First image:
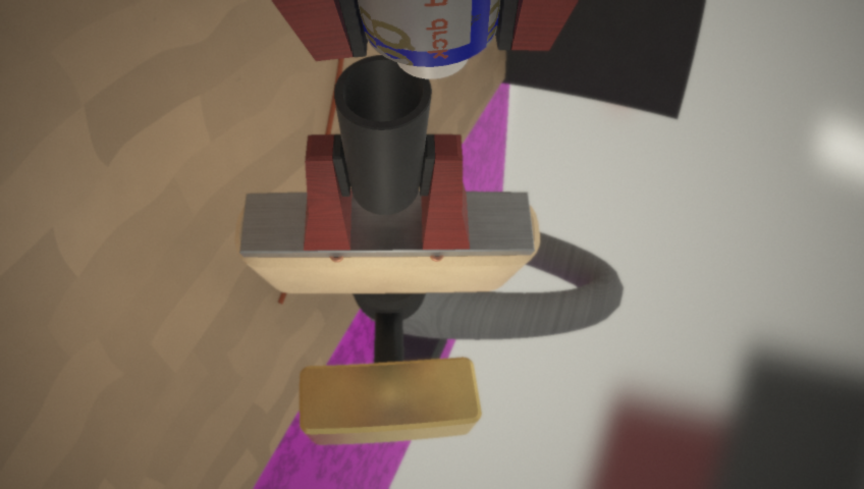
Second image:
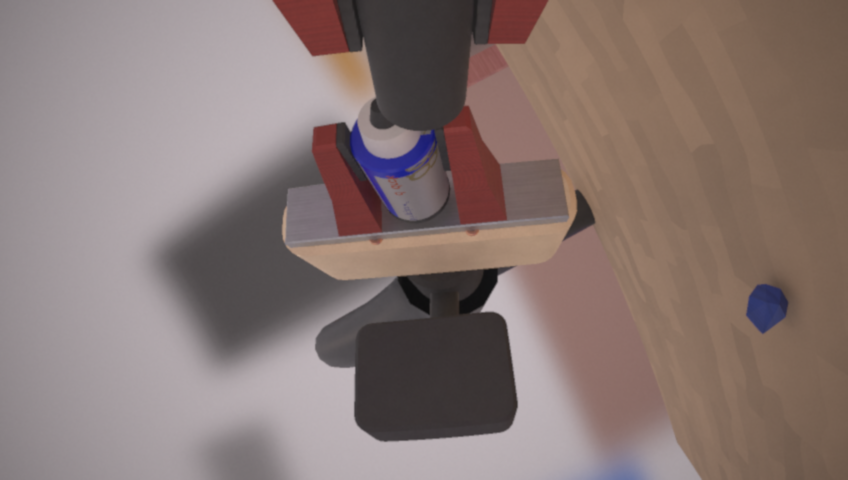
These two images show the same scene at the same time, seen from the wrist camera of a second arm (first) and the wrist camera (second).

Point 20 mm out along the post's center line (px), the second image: (355, 46)
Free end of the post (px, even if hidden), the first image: (433, 69)
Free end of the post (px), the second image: (379, 104)
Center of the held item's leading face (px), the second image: (421, 94)
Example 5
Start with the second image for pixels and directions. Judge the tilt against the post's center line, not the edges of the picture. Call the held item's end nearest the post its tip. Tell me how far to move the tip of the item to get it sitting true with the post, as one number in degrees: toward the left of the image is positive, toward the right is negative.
-6.6°
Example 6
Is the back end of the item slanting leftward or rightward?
It slants rightward.
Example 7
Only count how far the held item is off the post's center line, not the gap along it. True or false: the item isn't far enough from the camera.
True
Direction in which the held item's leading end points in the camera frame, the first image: [0.08, -0.32, -0.94]
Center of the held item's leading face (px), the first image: (382, 89)
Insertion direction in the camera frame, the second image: [0.15, 0.28, 0.95]
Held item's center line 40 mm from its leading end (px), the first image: (385, 180)
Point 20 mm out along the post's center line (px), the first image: (435, 127)
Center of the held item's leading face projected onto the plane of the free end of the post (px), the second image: (423, 103)
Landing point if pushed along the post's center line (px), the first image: (380, 77)
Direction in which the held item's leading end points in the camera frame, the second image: [0.03, 0.30, 0.95]
